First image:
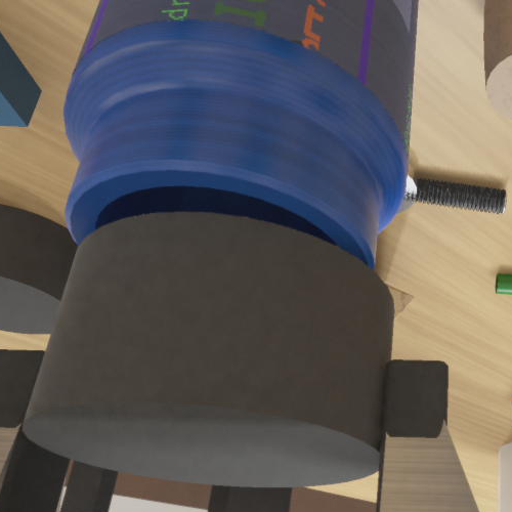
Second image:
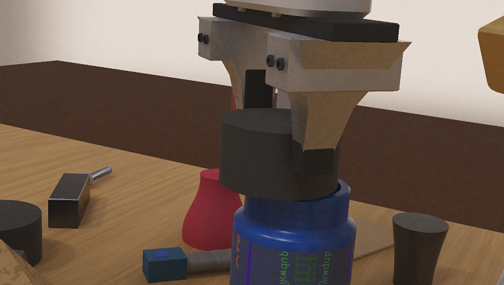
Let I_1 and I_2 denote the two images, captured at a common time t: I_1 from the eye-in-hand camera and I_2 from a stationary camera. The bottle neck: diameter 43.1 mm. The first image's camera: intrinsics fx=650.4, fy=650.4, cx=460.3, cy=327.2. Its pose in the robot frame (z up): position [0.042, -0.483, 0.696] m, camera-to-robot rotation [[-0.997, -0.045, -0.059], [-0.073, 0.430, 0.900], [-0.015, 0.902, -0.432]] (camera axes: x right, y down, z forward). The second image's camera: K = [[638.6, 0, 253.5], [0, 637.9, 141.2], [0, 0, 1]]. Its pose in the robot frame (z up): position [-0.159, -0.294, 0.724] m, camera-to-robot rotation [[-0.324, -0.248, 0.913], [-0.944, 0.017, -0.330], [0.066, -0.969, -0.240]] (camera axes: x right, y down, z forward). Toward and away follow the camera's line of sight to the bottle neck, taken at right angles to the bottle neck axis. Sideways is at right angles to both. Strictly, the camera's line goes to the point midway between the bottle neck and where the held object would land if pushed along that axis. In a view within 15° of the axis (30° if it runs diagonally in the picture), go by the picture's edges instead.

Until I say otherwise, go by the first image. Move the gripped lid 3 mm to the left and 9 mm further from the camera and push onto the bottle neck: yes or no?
No. That move goes the wrong way. Shift the gripped lid 3 mm to the left and 9 mm nearer to the camera. Then push it straight on.
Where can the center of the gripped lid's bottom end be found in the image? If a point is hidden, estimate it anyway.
[244, 297]
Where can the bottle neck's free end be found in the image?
[228, 260]
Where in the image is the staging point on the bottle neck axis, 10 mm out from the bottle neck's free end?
[216, 321]
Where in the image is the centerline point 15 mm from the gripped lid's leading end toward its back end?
[228, 385]
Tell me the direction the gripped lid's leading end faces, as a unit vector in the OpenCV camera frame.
[0.02, -0.91, 0.42]
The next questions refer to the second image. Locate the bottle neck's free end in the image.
[298, 182]
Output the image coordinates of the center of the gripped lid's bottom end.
[277, 181]
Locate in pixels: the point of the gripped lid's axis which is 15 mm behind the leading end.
[280, 145]
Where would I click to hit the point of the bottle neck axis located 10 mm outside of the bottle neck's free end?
[300, 159]
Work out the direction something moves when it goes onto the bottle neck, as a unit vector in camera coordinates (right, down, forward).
[-0.07, 0.97, 0.24]
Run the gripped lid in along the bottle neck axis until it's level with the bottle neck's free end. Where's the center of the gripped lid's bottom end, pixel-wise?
[277, 184]
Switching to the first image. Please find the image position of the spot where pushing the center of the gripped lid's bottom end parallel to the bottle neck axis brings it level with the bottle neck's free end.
[245, 290]
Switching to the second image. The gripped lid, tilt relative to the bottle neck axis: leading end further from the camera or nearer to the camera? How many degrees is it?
0 degrees
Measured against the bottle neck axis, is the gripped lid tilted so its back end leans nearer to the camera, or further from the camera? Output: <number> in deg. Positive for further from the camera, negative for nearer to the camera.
0
